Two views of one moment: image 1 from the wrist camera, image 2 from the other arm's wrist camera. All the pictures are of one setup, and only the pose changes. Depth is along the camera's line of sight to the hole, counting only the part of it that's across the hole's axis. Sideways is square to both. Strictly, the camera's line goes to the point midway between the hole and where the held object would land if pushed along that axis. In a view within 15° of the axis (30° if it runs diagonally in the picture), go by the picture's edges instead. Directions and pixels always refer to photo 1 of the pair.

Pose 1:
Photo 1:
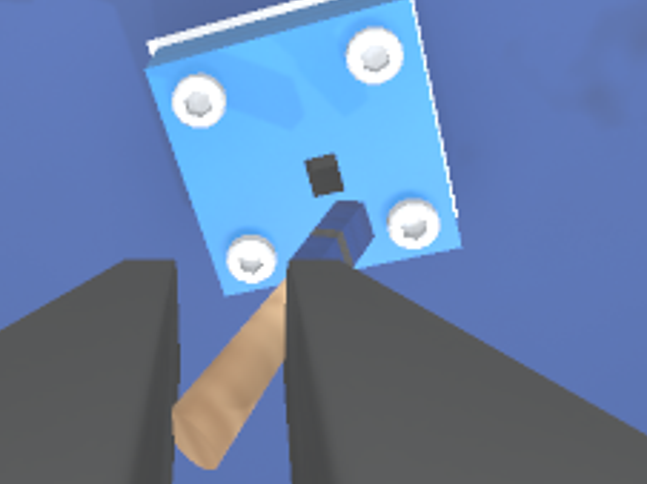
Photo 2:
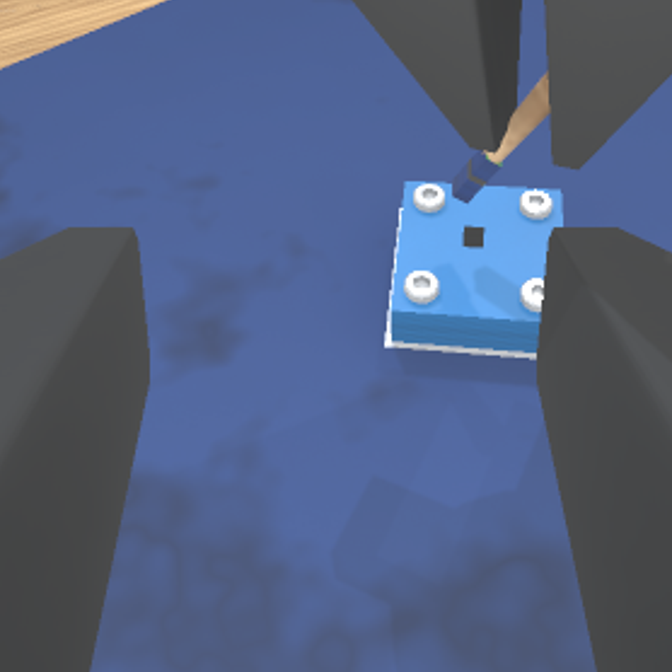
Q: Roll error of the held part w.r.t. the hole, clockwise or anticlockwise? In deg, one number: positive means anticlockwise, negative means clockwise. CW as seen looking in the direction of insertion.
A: +1

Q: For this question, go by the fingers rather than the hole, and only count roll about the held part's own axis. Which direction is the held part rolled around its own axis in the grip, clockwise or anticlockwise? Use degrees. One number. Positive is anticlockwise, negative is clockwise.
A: +23
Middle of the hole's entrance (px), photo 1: [324, 175]
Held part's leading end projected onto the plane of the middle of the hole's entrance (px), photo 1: [349, 170]

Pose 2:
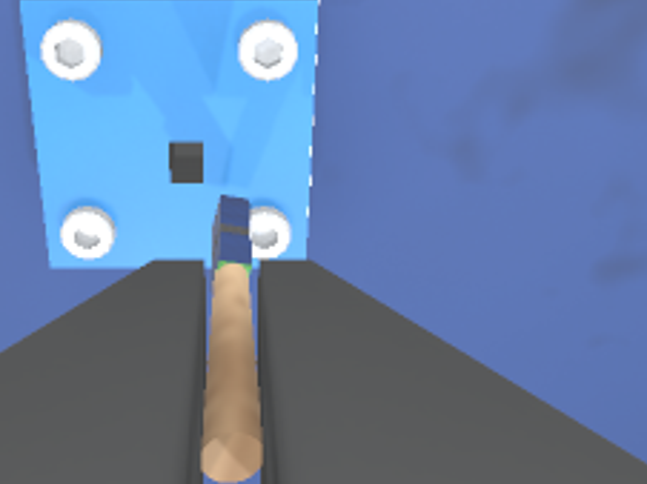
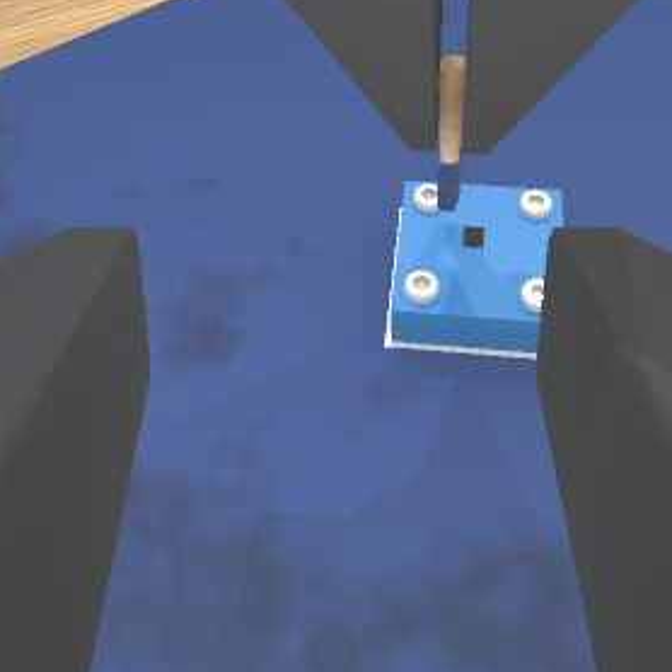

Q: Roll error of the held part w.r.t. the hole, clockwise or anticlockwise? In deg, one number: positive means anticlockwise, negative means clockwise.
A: -12

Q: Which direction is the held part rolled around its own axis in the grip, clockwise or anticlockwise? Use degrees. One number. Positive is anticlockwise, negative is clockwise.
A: -12
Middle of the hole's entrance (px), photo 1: [186, 162]
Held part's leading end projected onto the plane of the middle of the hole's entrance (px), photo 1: [230, 194]

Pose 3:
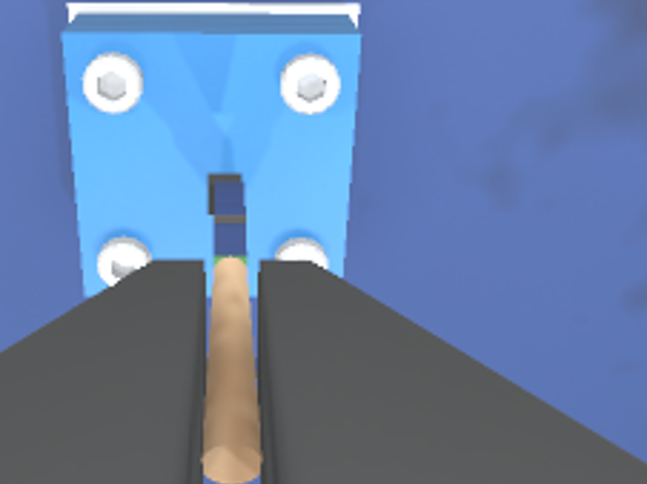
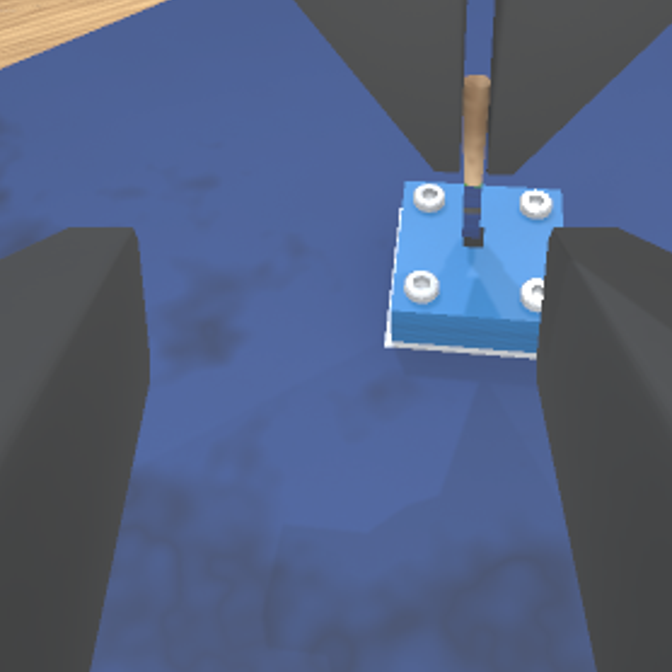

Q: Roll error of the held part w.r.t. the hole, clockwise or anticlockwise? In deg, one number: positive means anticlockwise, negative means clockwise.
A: 0

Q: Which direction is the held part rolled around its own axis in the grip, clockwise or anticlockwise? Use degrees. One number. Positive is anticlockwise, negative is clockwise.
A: 0
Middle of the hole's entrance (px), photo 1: [224, 194]
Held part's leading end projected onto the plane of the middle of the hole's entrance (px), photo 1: [229, 185]

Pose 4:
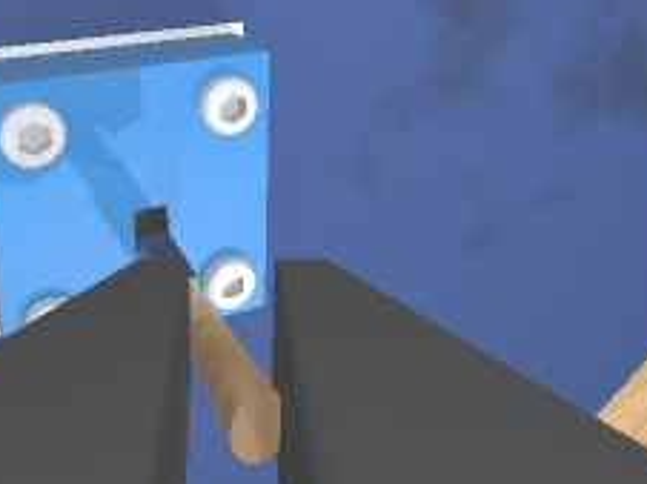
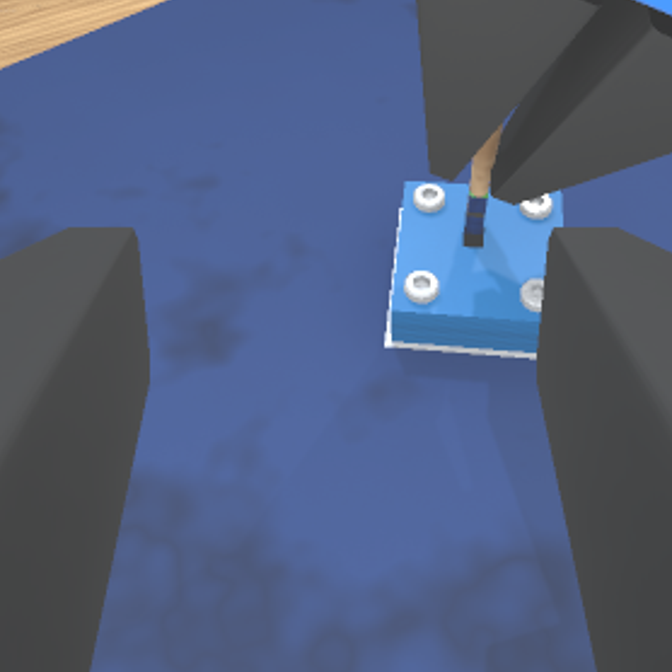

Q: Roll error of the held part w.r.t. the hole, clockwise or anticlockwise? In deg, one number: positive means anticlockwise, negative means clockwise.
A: 0

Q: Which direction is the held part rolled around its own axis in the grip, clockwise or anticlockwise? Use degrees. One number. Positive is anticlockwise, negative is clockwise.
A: +1
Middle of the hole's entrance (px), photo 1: [151, 229]
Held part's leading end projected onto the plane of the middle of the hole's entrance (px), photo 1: [154, 251]
